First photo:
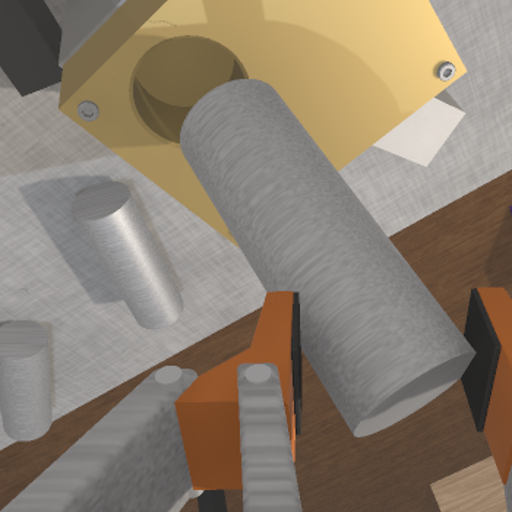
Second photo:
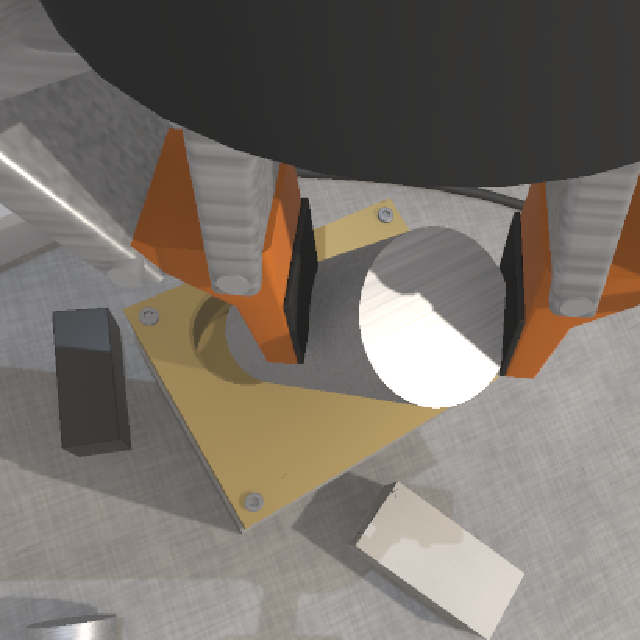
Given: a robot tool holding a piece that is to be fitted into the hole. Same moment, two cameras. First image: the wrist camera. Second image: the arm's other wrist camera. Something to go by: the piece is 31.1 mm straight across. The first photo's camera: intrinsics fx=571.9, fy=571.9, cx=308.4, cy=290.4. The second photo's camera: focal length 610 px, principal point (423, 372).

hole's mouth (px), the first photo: (191, 96)
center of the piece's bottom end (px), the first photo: (232, 127)
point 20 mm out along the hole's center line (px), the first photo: (199, 132)
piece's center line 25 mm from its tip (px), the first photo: (275, 190)
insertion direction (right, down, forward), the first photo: [-0.24, -0.70, 0.68]
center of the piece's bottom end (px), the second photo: (279, 331)
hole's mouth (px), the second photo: (247, 331)
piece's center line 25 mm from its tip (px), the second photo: (309, 328)
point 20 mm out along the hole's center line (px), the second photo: (248, 310)
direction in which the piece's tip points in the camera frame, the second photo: [-0.52, -0.03, 0.86]
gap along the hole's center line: 14.7 mm
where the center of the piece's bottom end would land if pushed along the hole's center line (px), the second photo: (276, 345)
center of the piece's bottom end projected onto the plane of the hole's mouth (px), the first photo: (225, 102)
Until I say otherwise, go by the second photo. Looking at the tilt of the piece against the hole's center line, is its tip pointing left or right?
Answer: left
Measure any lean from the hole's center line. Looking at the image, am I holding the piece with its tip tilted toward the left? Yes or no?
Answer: Yes
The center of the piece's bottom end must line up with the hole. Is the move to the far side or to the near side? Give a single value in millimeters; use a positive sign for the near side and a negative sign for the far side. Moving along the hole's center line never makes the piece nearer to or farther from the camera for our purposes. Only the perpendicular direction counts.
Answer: -3.1
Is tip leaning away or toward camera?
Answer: away
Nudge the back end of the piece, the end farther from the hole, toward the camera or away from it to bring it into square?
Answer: Away from it
